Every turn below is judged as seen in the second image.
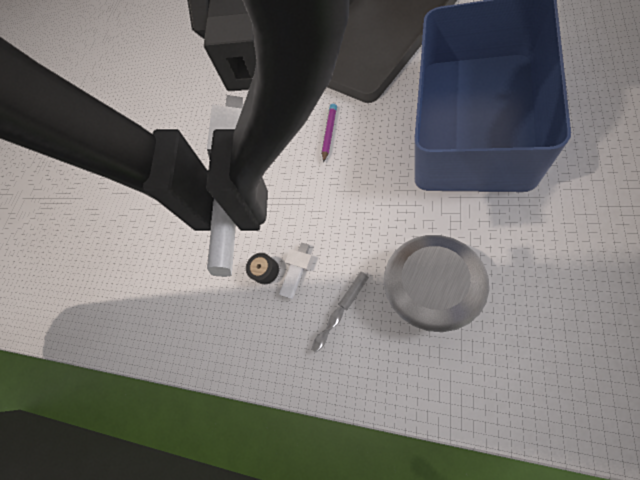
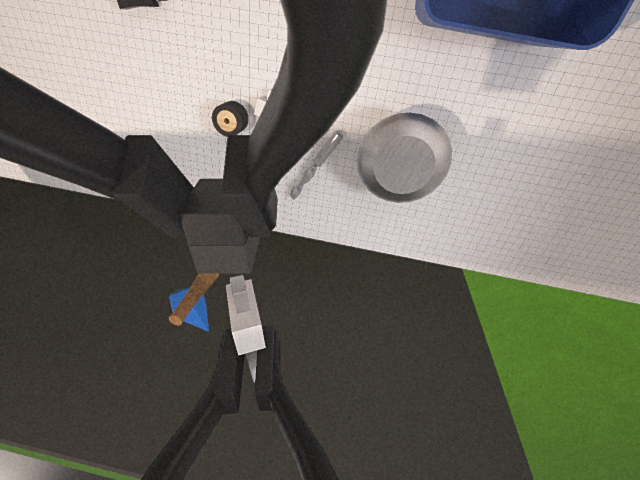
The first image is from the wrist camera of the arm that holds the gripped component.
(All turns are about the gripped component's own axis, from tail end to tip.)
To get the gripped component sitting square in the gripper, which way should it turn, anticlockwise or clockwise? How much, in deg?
Clockwise, 13°
